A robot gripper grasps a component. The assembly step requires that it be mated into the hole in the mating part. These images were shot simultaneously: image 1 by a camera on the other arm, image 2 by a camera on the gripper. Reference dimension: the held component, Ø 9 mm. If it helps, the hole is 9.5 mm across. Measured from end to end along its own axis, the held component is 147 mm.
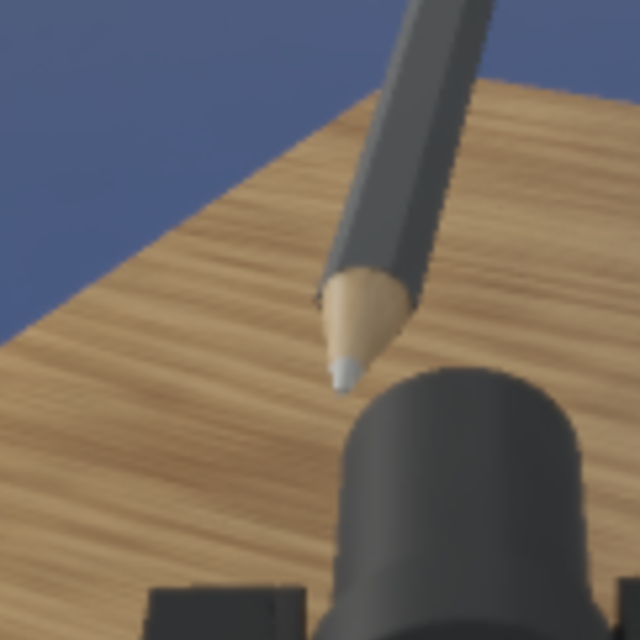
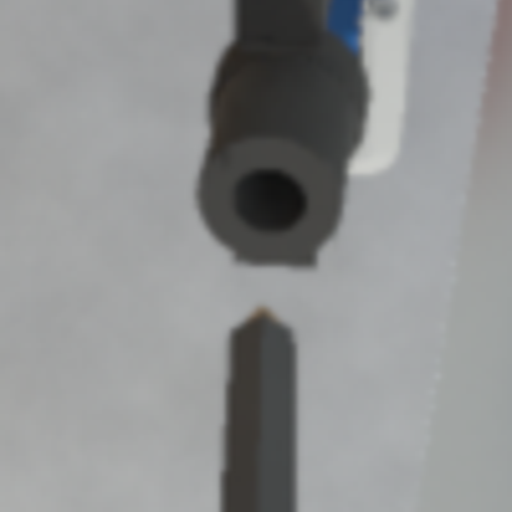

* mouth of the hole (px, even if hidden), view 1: x=462, y=462
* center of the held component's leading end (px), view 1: x=341, y=392
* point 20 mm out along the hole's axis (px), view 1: x=461, y=322
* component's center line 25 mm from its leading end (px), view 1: x=391, y=216
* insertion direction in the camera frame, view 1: [0.09, 0.42, -0.90]
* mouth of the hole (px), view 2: x=269, y=201
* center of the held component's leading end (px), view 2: x=263, y=306
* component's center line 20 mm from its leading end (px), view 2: x=261, y=376
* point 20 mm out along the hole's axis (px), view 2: x=253, y=282
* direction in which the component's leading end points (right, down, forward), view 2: [-0.11, -0.42, 0.90]
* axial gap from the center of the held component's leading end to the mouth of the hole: 0.010 m
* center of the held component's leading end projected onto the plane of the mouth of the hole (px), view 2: x=270, y=268
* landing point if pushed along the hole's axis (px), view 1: x=335, y=463
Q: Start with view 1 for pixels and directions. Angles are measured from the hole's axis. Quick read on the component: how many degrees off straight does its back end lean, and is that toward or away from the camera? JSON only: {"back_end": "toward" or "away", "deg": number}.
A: {"back_end": "toward", "deg": 5}
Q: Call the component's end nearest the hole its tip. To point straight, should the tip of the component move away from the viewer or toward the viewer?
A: toward
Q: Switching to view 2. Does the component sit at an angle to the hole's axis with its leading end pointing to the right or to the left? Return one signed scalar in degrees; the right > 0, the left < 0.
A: -4
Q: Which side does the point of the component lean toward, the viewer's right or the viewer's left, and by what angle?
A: The viewer's left, 4°
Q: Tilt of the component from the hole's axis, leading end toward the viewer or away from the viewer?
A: away
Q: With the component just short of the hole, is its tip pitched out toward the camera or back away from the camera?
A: Back away from the camera
